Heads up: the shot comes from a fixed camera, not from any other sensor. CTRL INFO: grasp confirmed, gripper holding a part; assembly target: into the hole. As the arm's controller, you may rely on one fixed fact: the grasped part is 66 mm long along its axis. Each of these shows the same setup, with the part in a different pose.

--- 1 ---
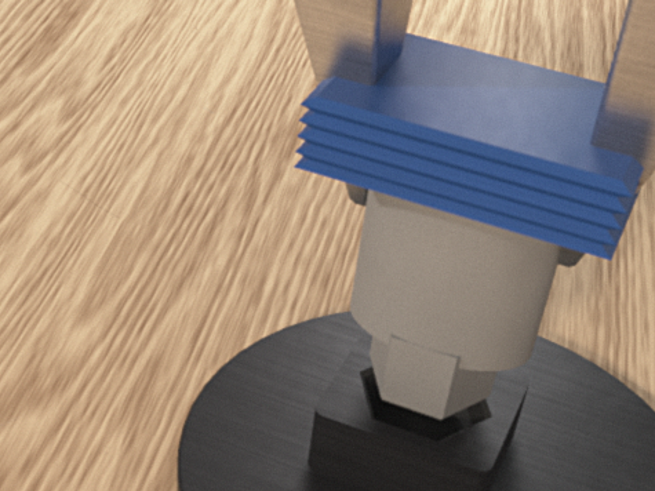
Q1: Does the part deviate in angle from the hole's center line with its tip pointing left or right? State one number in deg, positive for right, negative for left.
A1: 0.0

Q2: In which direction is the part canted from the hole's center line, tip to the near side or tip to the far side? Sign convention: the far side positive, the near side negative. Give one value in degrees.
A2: 0.0

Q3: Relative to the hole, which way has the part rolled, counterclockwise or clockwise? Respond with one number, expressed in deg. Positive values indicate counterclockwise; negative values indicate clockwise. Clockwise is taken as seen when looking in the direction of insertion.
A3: 0.0

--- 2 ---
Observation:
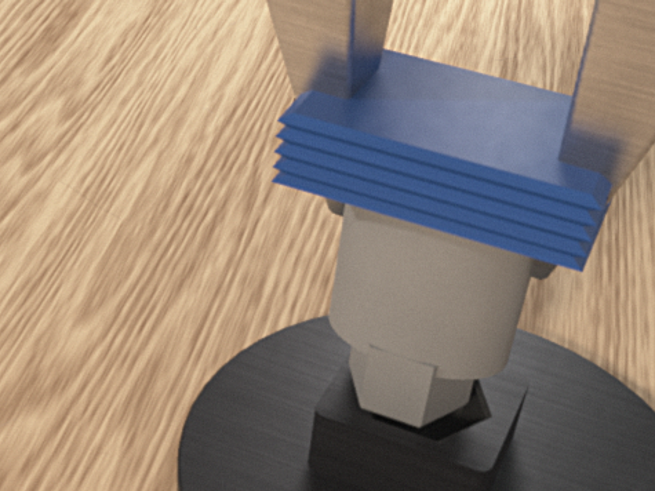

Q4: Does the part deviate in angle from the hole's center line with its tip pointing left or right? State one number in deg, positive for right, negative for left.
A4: 0.0

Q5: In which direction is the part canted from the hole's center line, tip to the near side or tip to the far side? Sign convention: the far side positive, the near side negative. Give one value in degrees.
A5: 0.0

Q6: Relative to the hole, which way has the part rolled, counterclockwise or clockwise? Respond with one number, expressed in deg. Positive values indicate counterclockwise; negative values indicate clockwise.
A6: 0.8

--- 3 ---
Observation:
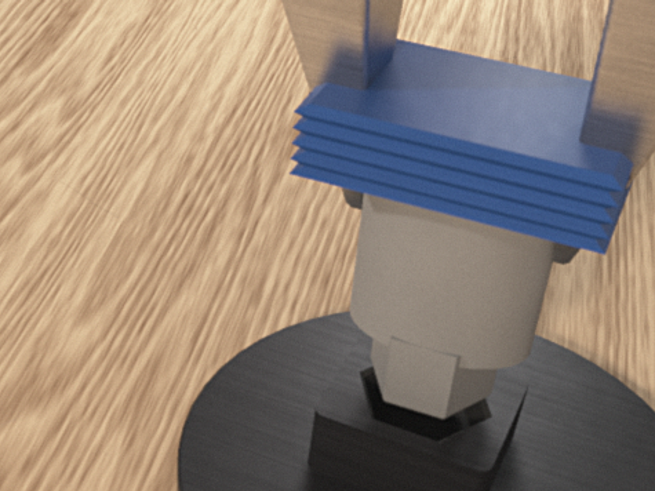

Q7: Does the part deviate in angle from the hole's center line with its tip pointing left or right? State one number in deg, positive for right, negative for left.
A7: 1.7

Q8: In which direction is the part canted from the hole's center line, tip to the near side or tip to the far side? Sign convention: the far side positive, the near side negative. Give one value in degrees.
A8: -0.4

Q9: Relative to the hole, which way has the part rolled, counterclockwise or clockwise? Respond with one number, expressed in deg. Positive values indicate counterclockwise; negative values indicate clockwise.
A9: 1.0

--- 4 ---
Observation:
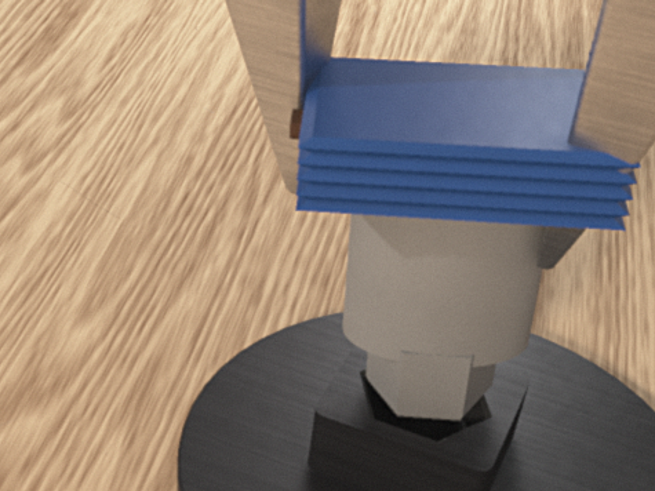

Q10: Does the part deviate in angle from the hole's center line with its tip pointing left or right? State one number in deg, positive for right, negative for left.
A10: 4.0

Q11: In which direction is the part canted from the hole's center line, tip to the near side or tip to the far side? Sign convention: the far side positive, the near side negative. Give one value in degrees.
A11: -1.0

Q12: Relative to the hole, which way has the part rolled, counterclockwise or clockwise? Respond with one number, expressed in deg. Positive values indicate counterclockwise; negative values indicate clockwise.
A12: 18.2

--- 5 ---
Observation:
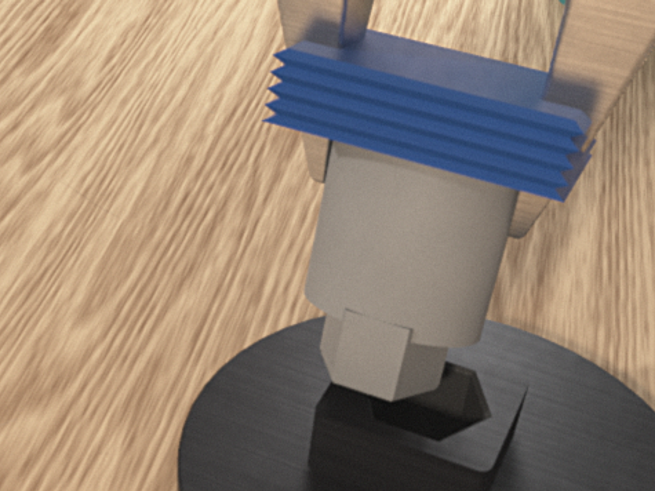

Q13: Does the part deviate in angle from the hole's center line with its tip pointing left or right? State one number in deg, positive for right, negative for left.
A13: -2.1

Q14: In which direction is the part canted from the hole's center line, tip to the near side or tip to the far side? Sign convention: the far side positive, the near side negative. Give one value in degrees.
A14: -13.1

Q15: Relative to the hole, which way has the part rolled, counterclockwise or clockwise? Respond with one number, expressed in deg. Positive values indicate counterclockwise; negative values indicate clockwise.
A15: 0.8

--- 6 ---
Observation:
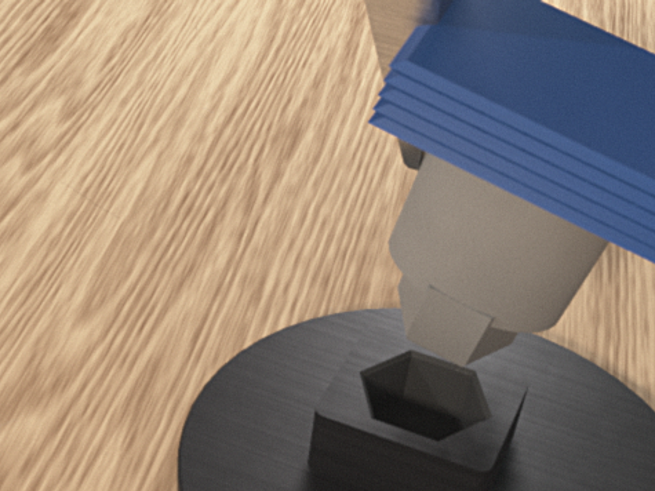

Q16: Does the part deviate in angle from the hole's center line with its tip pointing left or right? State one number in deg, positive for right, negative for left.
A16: -10.5

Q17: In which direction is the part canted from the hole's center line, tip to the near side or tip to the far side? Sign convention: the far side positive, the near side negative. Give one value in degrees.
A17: 10.1

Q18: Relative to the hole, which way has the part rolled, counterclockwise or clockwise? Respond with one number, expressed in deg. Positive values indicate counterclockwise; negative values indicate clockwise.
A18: 0.0

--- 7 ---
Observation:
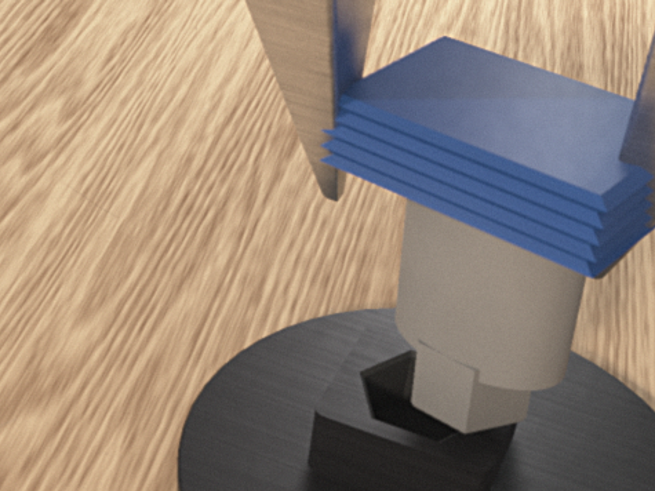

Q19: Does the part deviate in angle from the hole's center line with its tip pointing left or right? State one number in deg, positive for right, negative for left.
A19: 4.3

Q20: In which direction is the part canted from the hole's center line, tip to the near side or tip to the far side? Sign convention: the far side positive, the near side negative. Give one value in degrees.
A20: -0.4

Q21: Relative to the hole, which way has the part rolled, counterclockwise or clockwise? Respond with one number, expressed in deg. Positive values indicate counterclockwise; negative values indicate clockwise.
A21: -18.2
